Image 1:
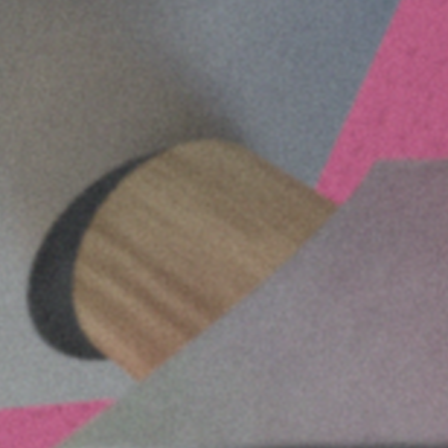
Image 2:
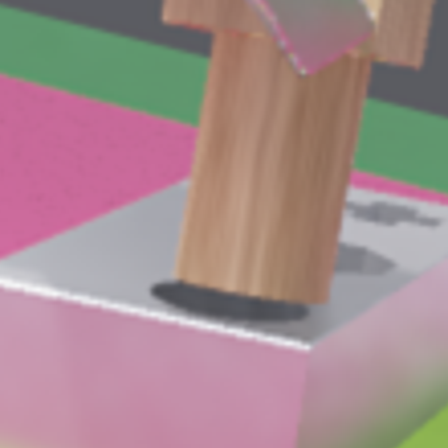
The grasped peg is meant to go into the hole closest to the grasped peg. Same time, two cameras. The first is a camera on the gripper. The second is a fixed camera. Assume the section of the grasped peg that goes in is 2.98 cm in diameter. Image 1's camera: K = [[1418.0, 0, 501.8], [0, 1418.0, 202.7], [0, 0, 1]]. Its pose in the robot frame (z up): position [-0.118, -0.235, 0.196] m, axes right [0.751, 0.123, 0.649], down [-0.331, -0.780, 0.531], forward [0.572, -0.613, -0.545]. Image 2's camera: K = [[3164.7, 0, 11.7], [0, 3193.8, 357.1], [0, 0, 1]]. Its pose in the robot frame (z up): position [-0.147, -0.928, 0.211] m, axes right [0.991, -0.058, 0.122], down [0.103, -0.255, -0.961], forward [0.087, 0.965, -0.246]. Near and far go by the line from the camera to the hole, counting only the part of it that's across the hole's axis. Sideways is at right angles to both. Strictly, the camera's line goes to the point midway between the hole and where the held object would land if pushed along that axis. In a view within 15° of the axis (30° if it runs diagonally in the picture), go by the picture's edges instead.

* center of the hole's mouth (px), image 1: (146, 257)
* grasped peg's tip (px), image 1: (185, 255)
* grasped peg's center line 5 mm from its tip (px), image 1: (209, 272)
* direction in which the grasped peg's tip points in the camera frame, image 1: [-0.70, -0.39, 0.59]
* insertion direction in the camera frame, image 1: [-0.65, -0.53, 0.54]
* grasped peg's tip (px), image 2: (250, 289)
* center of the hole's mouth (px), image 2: (229, 300)
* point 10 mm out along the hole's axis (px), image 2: (236, 249)
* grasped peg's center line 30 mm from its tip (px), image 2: (278, 131)
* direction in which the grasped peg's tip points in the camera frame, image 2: [-0.17, 0.98, 0.10]
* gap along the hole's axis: 2.5 mm
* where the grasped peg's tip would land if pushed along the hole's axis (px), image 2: (248, 302)
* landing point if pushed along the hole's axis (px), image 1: (174, 243)
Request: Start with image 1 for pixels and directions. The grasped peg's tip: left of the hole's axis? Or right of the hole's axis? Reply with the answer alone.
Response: right
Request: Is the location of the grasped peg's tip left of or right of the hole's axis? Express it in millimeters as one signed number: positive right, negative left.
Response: 3.5
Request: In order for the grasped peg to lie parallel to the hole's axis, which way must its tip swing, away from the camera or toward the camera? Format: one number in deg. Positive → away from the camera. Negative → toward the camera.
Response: -6
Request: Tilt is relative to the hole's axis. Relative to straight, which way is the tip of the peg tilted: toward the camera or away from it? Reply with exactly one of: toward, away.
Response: away
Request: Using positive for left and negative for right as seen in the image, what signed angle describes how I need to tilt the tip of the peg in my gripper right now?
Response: -7°
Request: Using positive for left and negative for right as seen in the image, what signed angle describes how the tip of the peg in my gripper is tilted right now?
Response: 7°
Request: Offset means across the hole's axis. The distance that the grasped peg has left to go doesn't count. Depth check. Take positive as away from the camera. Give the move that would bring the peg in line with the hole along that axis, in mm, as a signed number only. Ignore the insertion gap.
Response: -1.5
